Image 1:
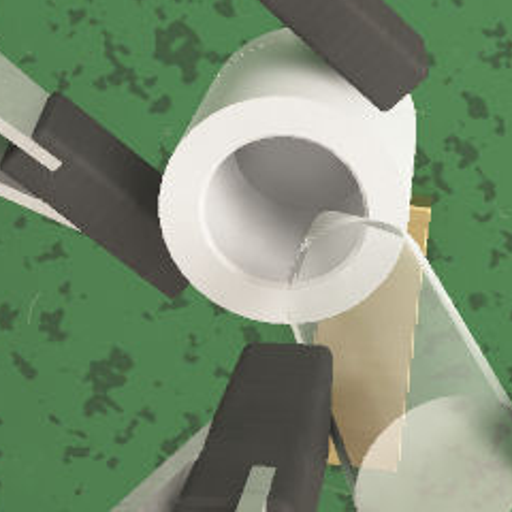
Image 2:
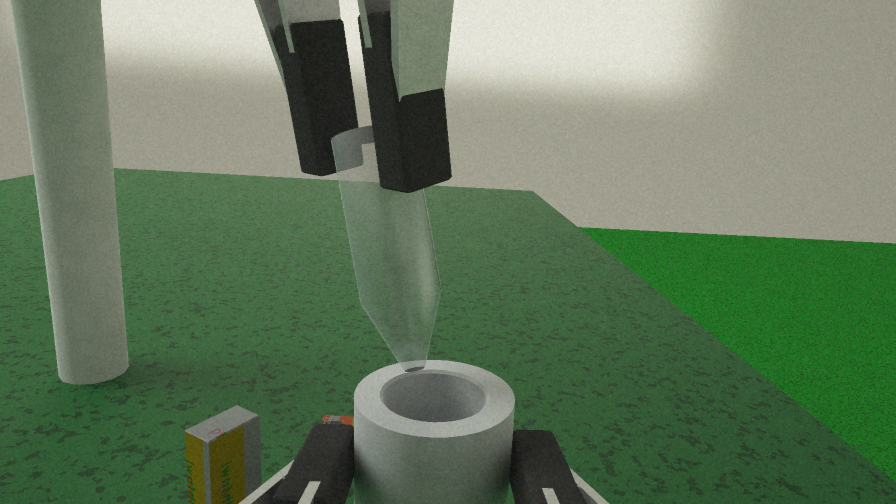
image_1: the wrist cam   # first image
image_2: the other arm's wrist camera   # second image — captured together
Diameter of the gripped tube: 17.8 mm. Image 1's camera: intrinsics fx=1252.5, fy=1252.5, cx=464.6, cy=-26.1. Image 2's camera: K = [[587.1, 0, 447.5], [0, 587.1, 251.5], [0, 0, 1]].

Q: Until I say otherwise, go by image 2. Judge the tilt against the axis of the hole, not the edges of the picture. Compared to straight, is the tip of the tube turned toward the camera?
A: Yes
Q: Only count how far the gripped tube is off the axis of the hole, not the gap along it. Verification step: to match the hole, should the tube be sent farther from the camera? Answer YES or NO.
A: NO
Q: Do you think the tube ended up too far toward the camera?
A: No
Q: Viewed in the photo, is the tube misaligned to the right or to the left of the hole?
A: Left
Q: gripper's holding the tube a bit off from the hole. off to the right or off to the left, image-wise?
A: to the left
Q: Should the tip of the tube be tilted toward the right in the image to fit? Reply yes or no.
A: no
